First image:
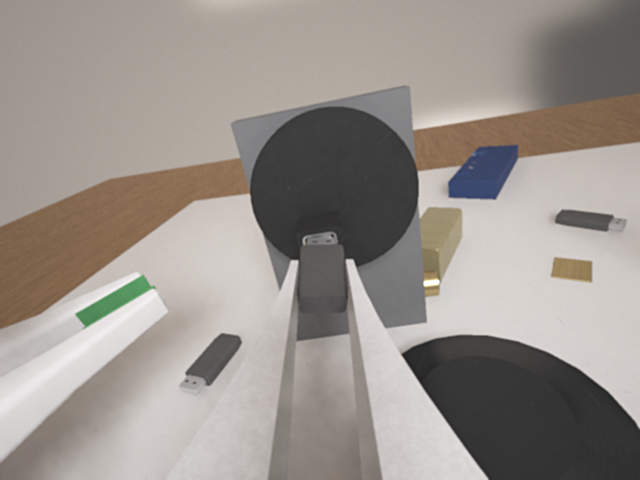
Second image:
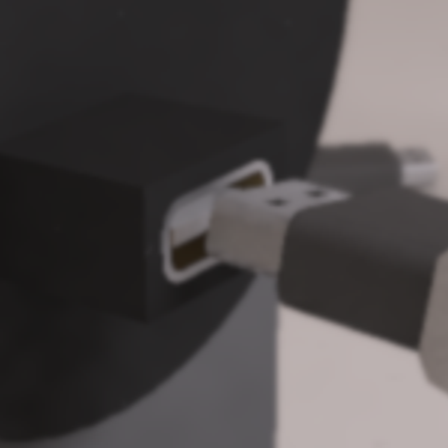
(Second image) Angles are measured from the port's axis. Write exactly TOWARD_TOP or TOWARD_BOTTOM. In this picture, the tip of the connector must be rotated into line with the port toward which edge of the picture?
TOWARD_BOTTOM
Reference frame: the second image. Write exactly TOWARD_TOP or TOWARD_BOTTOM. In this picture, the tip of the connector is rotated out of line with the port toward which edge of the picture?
TOWARD_TOP
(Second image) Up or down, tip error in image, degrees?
Up 3°
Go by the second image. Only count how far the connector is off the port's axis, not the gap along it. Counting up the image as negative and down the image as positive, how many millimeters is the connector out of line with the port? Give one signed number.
-1.0 mm
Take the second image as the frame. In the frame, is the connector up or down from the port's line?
It's up from the line in the frame.
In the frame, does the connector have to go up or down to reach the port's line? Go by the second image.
It has to go down in the frame.
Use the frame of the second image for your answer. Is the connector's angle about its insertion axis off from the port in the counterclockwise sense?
No.
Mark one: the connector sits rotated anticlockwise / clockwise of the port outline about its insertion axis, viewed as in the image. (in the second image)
clockwise
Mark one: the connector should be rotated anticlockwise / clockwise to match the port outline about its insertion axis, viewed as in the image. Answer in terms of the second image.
anticlockwise
